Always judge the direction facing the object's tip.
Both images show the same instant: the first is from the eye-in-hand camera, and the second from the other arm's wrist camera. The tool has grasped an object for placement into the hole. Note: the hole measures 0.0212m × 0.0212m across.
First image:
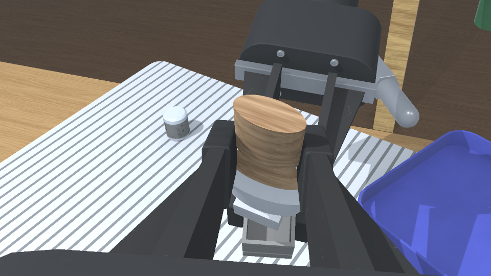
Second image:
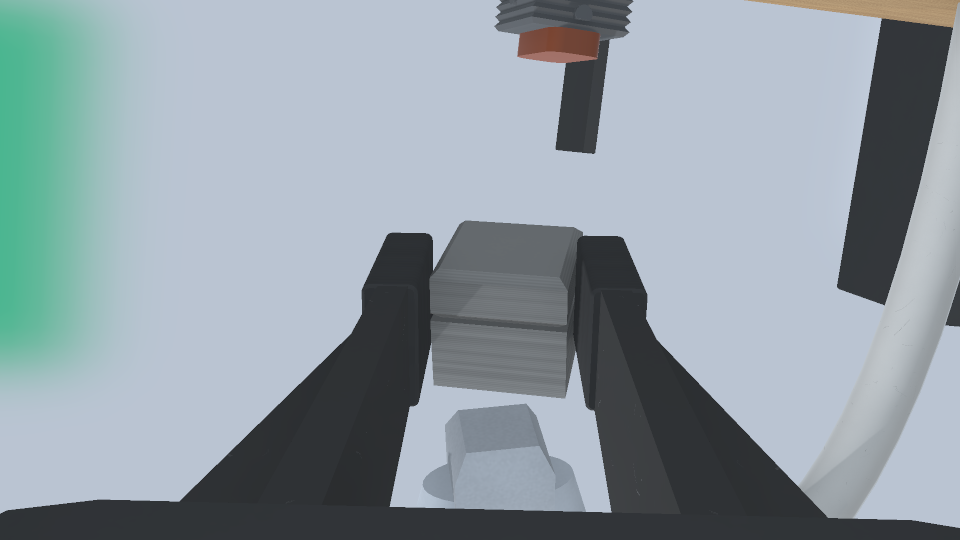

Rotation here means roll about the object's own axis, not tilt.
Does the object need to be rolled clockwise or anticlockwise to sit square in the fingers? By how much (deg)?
19.5 degrees clockwise
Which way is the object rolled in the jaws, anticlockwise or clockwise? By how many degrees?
19.5 degrees anticlockwise
